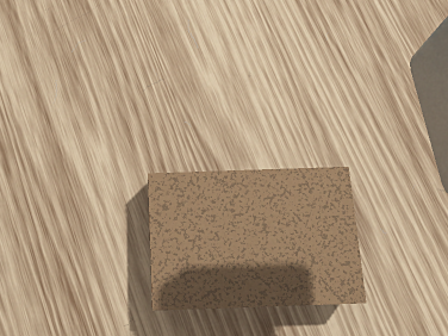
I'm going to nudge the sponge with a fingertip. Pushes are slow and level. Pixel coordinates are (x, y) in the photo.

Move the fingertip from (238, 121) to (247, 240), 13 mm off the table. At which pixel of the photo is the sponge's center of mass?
(248, 237)

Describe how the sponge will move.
It slides along with almost no turn.
